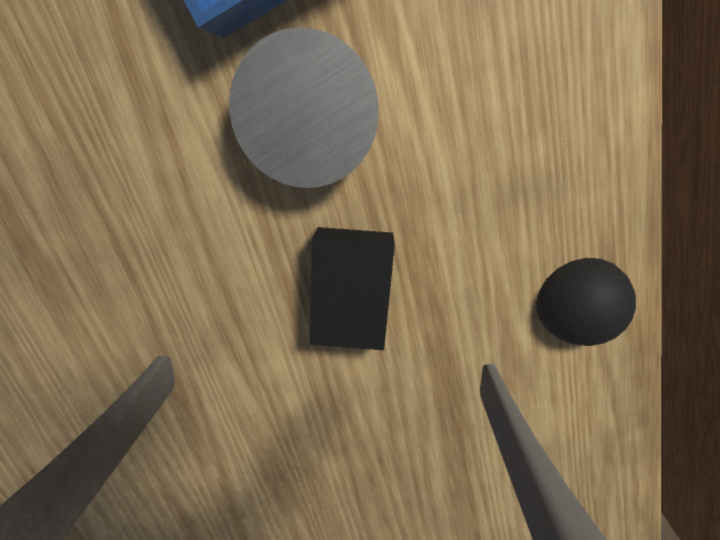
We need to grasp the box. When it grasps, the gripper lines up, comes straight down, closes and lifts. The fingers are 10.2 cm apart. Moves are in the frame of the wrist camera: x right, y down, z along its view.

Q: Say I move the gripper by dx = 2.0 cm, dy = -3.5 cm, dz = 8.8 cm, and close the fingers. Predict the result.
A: It's held firmly, and lifts cleanly.
